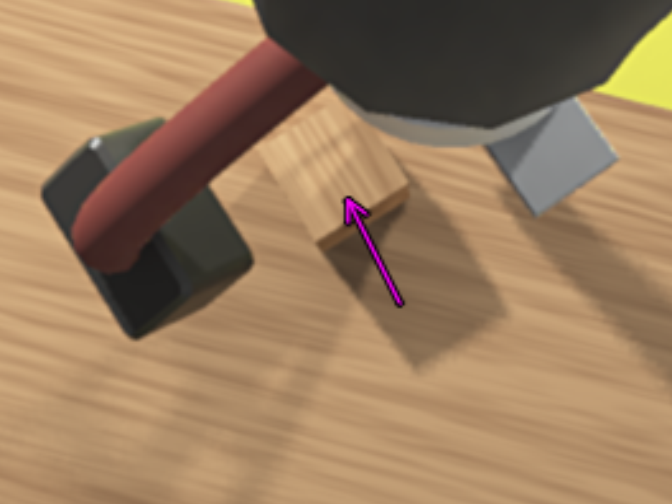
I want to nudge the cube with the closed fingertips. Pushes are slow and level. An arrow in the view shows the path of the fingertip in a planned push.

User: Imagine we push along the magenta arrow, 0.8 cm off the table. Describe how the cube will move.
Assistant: It slides along with almost no turn.

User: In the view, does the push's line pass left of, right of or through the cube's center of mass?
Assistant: Through it

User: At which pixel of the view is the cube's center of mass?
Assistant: (335, 174)

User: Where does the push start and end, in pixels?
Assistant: From (400, 303) to (348, 200)
